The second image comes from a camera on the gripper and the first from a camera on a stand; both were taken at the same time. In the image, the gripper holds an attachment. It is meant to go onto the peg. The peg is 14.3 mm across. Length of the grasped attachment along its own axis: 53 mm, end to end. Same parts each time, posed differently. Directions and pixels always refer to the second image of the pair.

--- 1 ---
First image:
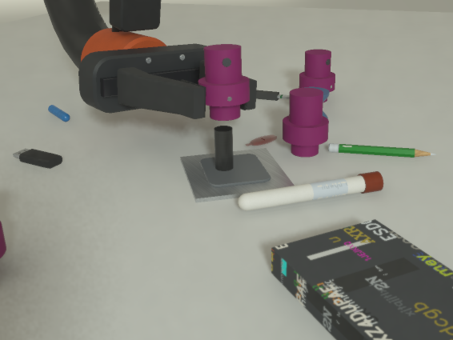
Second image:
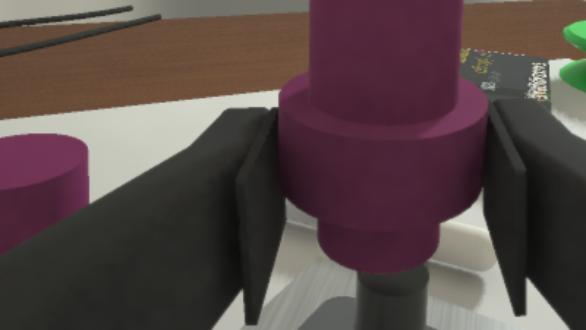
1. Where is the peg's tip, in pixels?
(392, 273)

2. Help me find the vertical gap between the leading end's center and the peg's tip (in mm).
8.5 mm

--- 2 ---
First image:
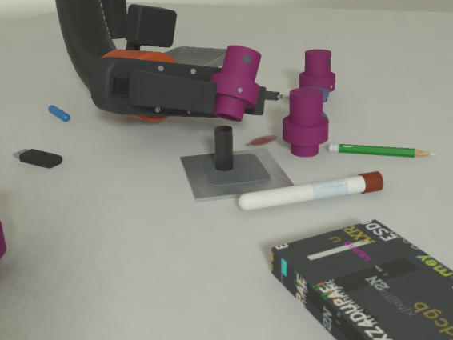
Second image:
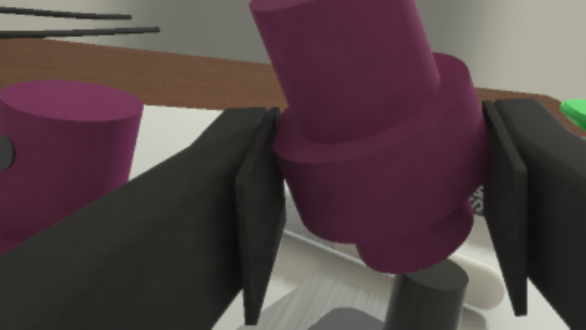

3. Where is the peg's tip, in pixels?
(433, 269)

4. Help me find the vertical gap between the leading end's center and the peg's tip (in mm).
7.7 mm

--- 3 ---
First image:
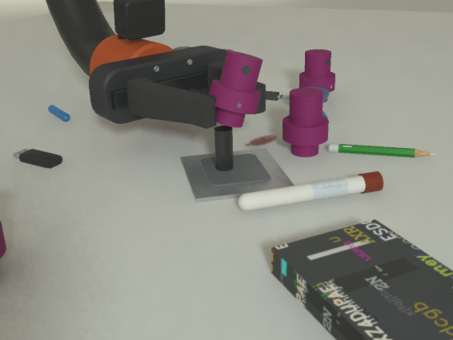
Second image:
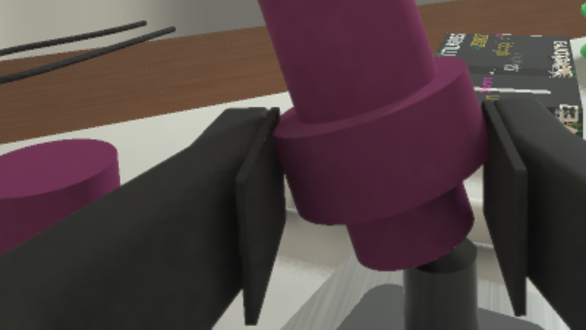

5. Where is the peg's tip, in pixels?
(439, 250)

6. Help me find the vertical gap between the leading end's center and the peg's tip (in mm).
3.5 mm

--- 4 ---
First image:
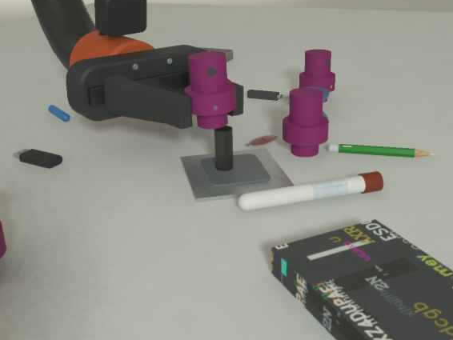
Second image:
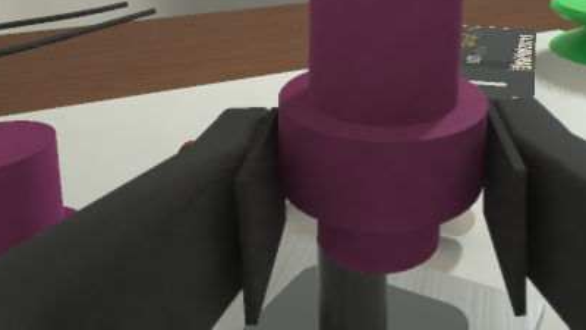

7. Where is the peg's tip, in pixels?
(352, 235)

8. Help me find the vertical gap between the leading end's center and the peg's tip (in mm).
3.5 mm

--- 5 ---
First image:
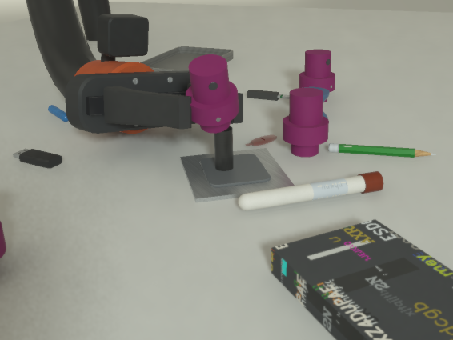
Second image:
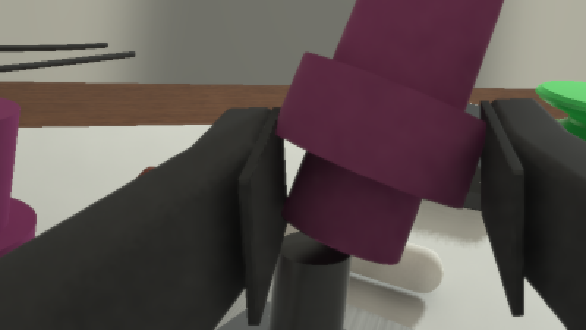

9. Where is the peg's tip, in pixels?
(315, 247)

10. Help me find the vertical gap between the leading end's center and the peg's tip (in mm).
4.1 mm

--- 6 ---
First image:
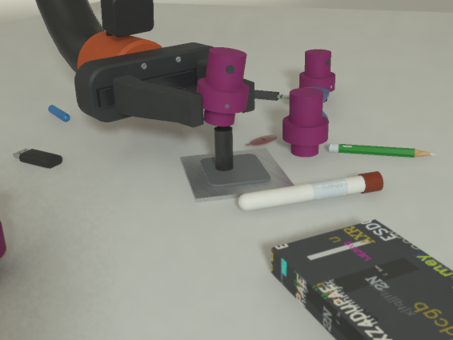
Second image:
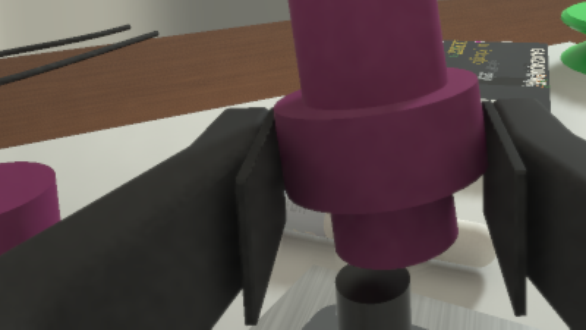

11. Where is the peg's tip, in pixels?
(372, 279)

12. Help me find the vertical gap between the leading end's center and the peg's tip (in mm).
7.5 mm
